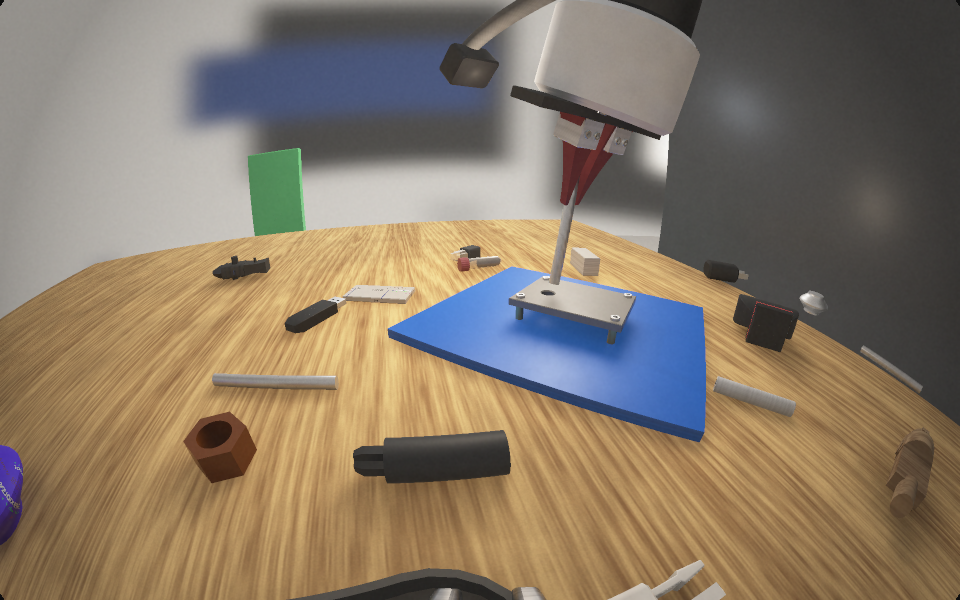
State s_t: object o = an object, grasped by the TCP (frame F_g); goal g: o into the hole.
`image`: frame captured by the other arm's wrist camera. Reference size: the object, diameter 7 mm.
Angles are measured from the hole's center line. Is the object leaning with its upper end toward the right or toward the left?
Its upper end is leaning toward the right.

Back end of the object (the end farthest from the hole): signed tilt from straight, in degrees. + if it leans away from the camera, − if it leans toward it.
7°

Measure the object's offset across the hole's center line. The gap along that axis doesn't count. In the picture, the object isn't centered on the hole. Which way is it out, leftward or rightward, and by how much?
Rightward, 3.2 mm

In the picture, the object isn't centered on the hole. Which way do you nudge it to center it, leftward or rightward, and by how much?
Leftward, 3.2 mm

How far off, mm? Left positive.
-3.2 mm
